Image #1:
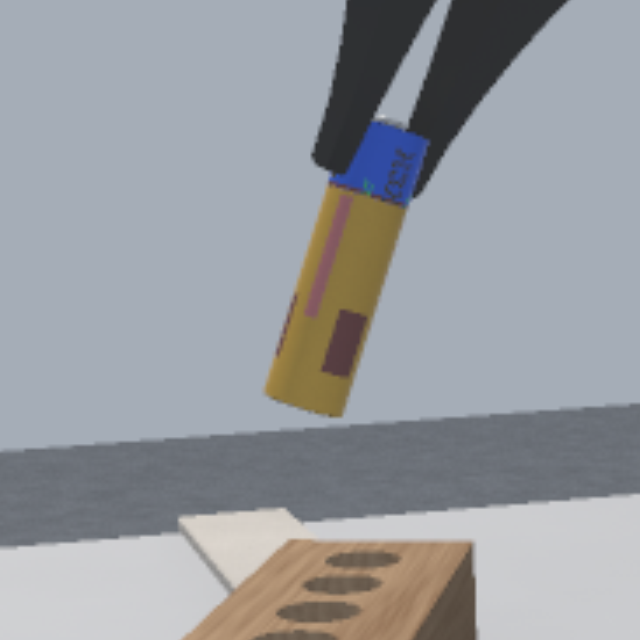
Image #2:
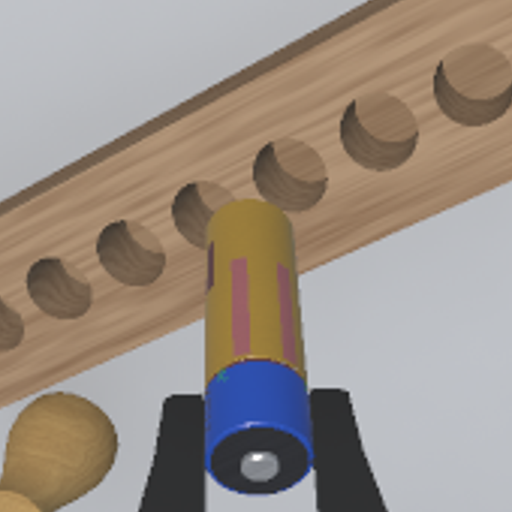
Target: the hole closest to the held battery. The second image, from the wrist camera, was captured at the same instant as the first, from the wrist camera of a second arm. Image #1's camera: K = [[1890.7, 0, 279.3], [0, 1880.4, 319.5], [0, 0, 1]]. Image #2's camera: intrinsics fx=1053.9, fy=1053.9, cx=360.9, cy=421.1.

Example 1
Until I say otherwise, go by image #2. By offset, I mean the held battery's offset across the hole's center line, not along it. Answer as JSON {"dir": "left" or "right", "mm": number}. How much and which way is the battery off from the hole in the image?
{"dir": "right", "mm": 1.3}
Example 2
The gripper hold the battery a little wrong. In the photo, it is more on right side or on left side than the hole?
Right side
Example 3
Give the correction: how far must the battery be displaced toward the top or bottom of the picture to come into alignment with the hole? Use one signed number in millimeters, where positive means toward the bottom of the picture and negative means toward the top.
+3.0 mm
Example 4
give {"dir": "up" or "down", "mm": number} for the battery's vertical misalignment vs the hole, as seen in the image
{"dir": "up", "mm": 3.0}
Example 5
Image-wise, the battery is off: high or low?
High
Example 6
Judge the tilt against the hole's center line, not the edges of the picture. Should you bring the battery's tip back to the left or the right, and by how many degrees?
The right, 14.7°
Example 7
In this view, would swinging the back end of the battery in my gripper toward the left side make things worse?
No
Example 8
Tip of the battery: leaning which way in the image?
Left
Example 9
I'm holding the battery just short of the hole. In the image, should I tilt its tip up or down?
Down
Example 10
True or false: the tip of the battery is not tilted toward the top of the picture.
False
